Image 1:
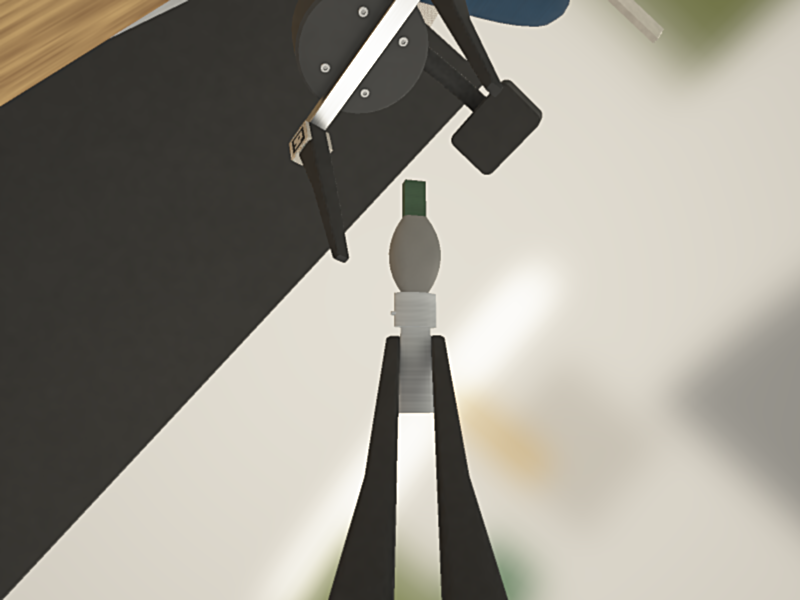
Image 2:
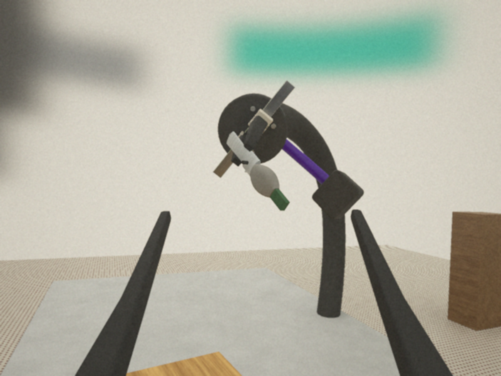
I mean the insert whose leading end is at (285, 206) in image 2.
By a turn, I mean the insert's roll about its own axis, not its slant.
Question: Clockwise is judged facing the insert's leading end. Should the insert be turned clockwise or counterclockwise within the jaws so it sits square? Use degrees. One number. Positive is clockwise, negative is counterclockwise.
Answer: 16
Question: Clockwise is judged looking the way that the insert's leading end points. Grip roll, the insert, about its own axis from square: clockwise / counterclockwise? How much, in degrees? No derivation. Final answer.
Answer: clockwise, 16°
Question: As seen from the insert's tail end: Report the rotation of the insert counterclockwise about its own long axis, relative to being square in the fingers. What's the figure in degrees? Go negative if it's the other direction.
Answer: -16
